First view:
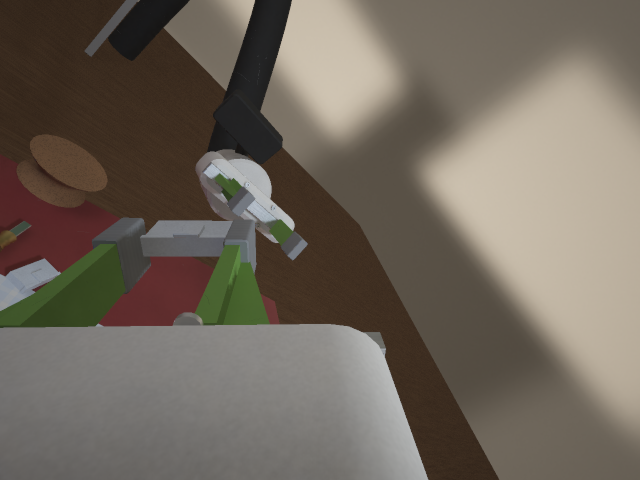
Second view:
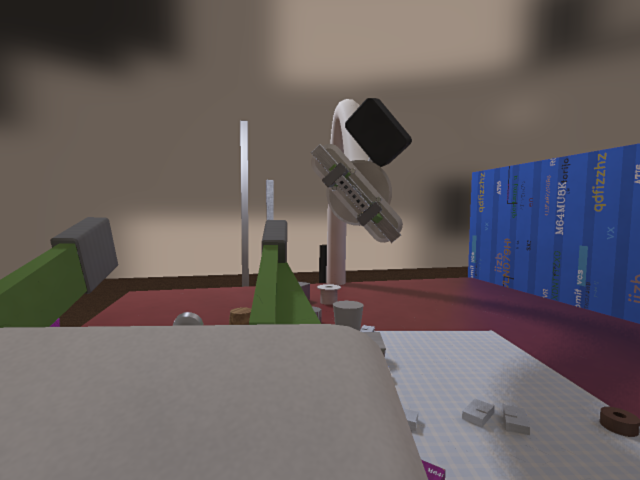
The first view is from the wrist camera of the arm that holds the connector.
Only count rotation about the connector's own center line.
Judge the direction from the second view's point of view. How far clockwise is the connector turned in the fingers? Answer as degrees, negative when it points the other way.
0.0
